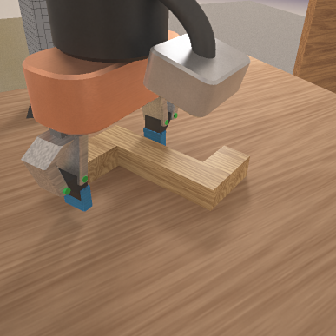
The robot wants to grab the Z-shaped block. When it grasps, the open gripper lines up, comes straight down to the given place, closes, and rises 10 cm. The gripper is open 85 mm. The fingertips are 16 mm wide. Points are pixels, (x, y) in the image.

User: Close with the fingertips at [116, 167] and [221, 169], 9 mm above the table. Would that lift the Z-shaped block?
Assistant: No
